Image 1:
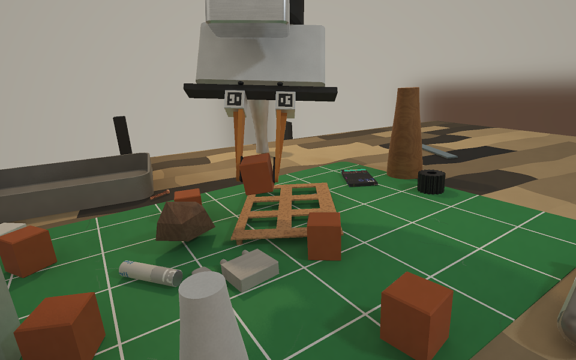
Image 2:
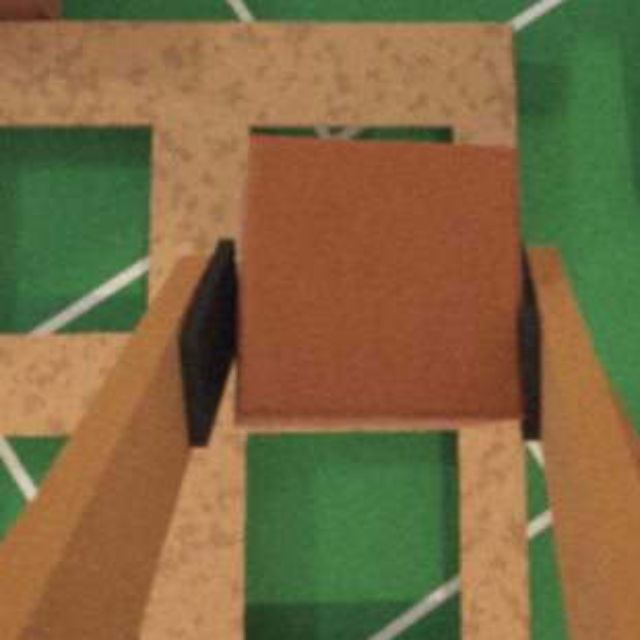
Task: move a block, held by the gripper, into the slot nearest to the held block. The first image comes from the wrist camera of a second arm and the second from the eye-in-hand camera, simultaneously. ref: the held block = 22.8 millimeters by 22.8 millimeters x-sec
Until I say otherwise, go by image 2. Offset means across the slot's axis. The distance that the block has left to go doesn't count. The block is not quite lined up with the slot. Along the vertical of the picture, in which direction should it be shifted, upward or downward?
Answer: Upward
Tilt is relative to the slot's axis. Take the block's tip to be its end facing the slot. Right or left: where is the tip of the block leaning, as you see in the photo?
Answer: left
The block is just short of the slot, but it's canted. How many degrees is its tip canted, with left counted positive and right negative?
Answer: +6°
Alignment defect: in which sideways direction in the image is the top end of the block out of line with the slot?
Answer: Right
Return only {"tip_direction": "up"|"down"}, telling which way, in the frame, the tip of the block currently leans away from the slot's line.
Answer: {"tip_direction": "down"}
